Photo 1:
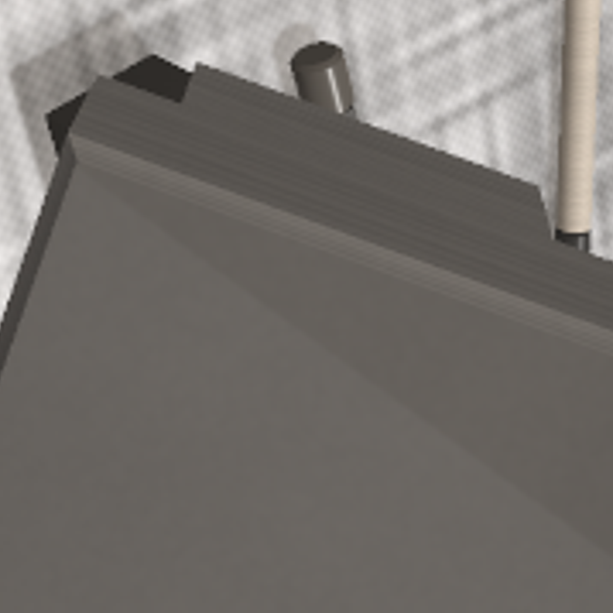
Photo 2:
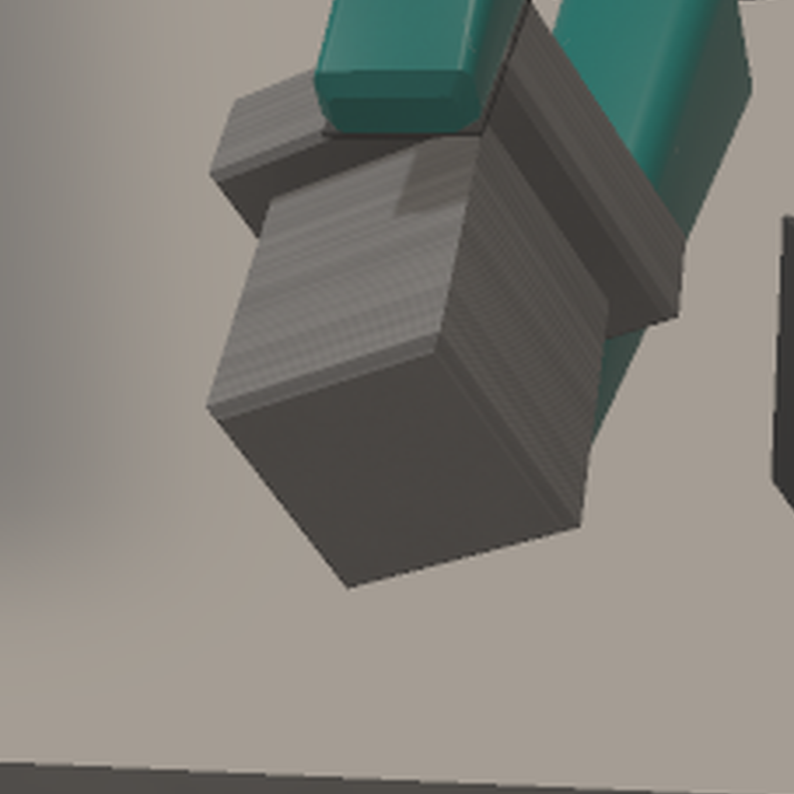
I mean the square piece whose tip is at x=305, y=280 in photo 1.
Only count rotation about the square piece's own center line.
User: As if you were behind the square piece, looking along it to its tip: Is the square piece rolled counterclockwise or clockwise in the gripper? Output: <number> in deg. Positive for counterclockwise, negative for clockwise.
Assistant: -19
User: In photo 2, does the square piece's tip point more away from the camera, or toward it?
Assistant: toward
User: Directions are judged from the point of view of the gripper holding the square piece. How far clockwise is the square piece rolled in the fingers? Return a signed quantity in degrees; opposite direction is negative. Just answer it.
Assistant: 19
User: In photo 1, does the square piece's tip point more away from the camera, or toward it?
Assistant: away
